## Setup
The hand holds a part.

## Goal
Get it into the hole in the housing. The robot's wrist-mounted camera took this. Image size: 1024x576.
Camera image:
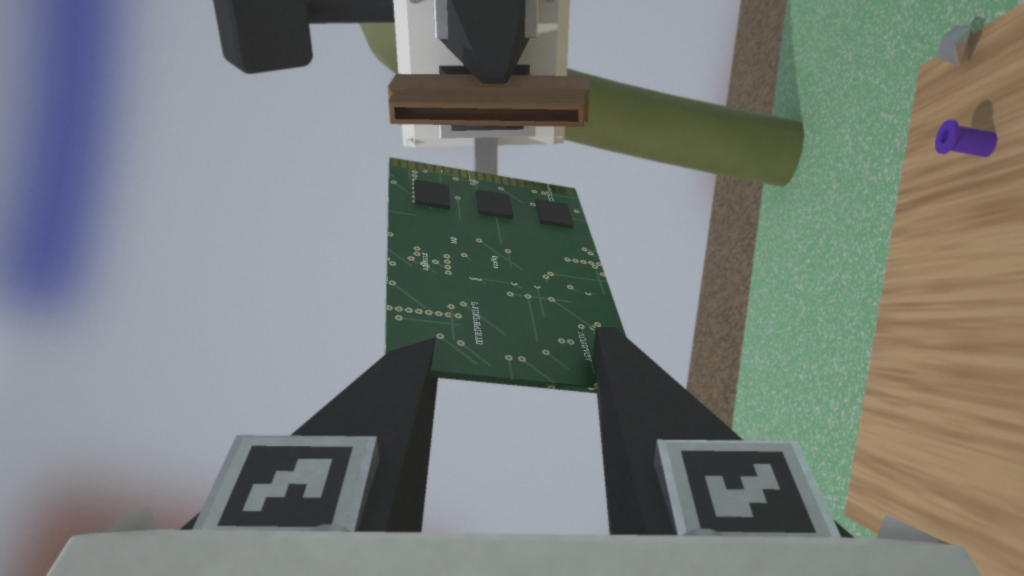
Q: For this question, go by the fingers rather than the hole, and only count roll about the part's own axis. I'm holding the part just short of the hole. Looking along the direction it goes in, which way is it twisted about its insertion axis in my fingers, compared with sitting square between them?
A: Clockwise
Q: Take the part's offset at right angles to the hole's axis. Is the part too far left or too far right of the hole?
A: right
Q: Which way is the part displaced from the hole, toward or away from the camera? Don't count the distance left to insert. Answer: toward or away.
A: away
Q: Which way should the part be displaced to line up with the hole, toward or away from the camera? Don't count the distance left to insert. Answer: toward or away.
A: toward
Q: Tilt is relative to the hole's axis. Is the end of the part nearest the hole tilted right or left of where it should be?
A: left
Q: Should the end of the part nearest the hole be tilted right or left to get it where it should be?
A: right
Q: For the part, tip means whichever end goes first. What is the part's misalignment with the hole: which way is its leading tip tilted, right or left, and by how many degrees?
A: Left, 10.0 degrees
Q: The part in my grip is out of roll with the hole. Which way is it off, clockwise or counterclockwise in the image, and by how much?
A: Clockwise, by 13.9°.
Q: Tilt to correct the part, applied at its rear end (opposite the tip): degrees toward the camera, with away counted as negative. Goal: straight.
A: 7.8°
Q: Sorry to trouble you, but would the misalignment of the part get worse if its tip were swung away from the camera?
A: No
